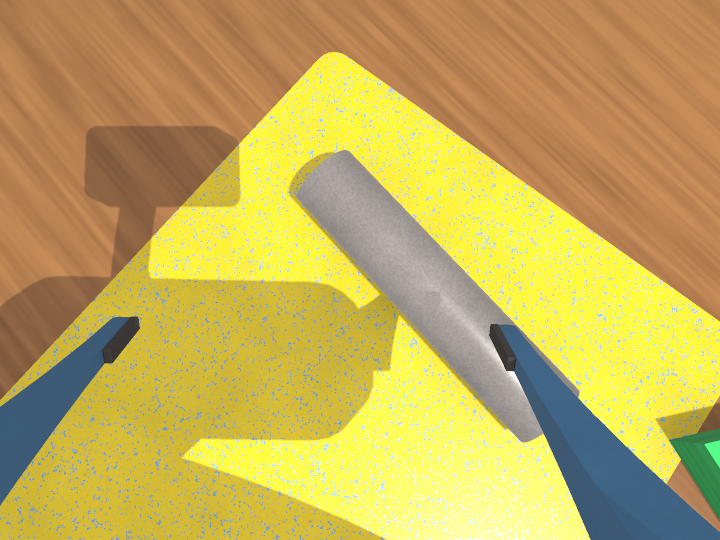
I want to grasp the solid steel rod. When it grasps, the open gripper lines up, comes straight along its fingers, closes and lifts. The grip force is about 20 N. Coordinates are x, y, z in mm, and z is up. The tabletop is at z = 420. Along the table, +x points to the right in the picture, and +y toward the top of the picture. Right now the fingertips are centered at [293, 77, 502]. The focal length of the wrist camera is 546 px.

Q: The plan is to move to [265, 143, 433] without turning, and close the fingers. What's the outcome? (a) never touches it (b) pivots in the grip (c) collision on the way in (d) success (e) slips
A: c

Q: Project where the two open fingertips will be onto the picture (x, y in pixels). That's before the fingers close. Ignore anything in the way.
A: [148, 201] and [384, 207]
